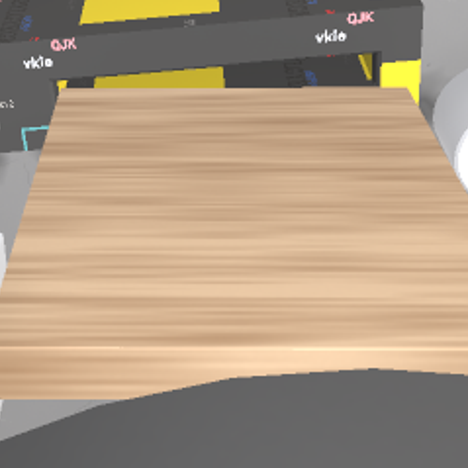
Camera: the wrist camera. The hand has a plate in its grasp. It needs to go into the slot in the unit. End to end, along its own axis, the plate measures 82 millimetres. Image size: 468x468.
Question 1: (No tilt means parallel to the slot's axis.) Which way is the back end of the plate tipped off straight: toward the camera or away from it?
The back end is tipped toward the camera.
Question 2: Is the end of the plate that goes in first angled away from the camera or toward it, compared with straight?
away
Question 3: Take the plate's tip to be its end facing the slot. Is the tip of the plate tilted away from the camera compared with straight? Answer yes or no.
yes
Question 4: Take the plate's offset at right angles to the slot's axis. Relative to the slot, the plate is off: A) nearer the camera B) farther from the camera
A
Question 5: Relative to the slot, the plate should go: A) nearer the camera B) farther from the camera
B
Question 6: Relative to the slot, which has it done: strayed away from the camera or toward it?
toward
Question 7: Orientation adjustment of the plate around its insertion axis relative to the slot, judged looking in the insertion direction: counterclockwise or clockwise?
counterclockwise
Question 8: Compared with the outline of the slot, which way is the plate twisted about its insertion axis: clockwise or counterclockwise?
It's twisted clockwise.
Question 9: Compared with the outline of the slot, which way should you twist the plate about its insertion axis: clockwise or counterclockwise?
Twist it counterclockwise.
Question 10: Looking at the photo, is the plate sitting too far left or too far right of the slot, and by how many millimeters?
Too far right, 3 mm
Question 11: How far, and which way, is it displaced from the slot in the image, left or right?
3 mm right
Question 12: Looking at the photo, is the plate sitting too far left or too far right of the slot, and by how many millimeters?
Too far right, 3 mm
